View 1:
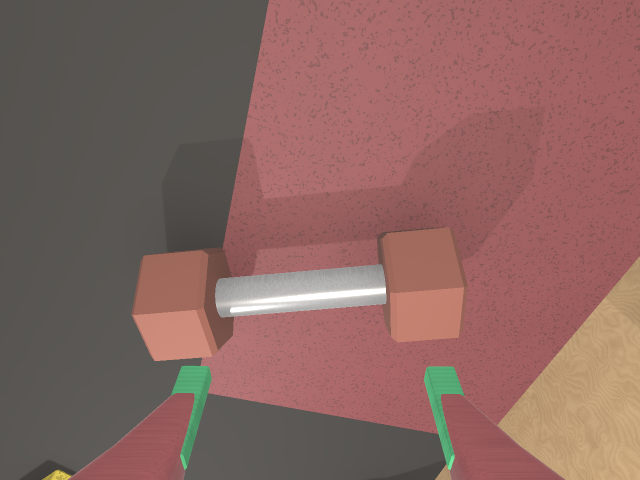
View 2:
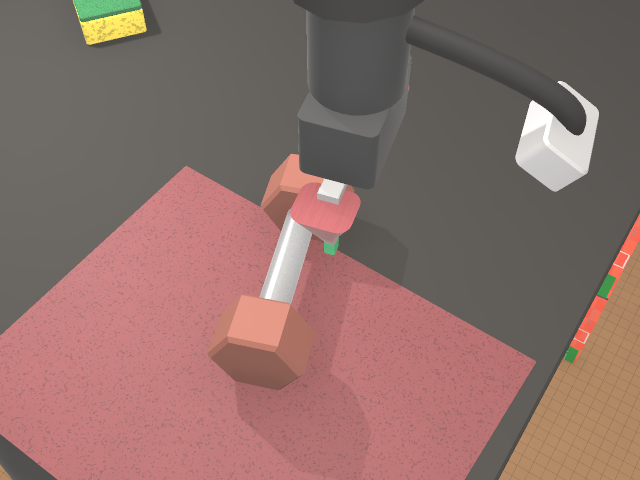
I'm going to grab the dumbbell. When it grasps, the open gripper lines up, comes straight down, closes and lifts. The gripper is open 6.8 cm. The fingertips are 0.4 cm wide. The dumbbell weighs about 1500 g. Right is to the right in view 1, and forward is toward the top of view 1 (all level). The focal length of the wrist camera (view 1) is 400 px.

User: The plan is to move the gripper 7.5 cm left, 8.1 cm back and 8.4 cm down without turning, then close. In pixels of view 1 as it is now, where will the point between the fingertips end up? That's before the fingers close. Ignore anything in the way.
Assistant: [193, 352]

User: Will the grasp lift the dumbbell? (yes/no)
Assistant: no

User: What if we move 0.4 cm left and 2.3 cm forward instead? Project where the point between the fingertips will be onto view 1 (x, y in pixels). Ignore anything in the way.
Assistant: [302, 318]

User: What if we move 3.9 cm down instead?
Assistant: [318, 294]

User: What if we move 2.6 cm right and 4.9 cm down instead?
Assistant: [379, 279]

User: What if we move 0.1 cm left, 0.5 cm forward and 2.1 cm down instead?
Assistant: [315, 314]
